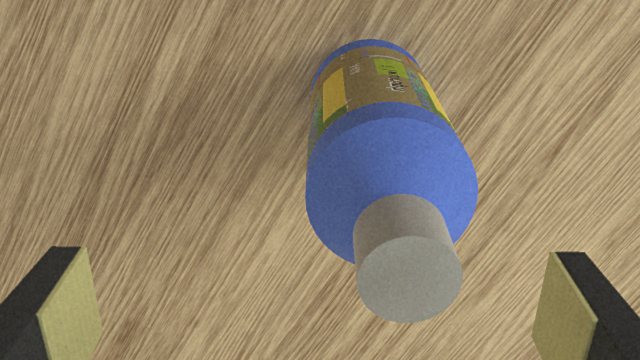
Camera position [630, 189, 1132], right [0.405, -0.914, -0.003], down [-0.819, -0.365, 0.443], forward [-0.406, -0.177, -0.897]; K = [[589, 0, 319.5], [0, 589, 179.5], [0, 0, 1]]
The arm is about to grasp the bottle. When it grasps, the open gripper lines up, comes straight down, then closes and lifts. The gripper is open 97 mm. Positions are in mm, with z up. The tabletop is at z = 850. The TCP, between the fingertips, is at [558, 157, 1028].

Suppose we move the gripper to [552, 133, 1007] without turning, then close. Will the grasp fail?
Yes

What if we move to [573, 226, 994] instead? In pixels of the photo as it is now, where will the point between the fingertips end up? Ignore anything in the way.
[81, 63]

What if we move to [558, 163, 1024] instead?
[296, 274]
